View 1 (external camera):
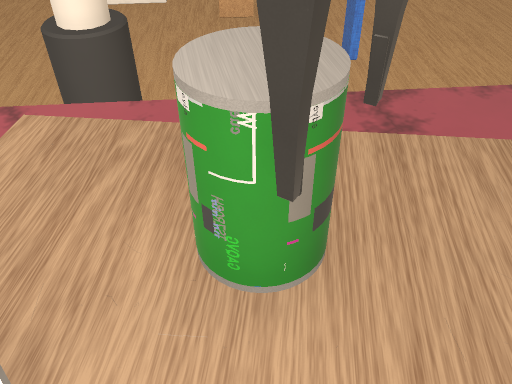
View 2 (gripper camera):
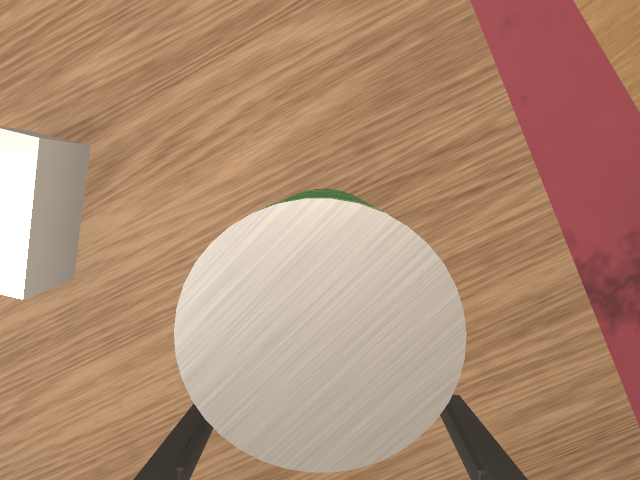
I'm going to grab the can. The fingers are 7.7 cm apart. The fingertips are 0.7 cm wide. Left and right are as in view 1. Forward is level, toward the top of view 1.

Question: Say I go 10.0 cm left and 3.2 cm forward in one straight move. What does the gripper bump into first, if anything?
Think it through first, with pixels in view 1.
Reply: Path of the gripper's tip: (336, 142) to (122, 106)
Height above the table: 7.9 cm to 7.9 cm
After 2.4 cm, a finger hits the can at (321, 35).
Answer: The can
